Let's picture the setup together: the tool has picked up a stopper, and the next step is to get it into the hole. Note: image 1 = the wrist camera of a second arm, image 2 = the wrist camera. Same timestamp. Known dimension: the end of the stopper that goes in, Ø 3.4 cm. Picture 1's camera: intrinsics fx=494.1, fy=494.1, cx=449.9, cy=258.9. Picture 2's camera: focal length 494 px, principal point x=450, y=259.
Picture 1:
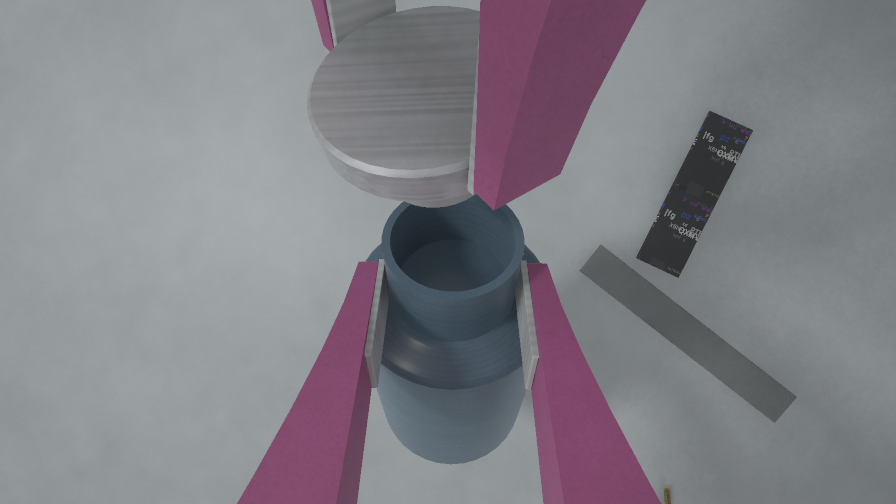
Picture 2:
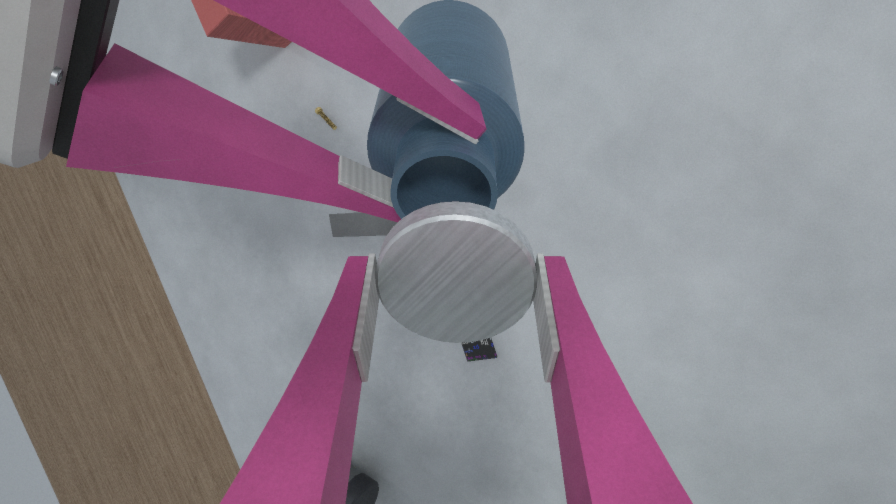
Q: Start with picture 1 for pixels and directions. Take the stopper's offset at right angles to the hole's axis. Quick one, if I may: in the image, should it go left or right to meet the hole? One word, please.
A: right

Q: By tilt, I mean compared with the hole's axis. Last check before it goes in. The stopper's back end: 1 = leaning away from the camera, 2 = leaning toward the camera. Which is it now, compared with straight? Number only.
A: 2

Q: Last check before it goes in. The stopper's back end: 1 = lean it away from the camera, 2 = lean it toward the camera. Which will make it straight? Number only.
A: 1

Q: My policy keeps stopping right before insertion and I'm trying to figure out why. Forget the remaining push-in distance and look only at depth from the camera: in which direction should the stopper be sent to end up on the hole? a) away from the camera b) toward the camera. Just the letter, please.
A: b

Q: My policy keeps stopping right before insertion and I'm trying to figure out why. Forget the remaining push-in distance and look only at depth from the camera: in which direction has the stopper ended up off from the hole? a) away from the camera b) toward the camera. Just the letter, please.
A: a

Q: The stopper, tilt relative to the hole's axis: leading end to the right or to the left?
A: right

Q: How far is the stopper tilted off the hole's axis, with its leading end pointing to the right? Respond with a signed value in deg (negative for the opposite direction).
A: 6
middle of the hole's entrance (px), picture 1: x=453, y=237
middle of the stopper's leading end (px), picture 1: x=438, y=160
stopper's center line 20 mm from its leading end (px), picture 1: x=426, y=95
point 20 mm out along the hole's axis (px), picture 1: x=453, y=187
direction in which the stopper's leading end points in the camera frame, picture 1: [0.10, 0.48, 0.87]
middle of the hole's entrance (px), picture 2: x=444, y=196
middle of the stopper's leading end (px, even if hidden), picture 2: x=457, y=241
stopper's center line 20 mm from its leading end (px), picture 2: x=456, y=277
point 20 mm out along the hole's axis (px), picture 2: x=442, y=232
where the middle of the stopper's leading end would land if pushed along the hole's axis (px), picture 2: x=458, y=195
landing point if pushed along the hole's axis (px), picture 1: x=439, y=227

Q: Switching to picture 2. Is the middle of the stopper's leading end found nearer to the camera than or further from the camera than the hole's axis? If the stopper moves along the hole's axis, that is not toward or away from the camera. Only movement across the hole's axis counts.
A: nearer

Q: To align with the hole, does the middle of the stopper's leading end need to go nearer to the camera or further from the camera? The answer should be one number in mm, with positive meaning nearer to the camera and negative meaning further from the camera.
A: -1
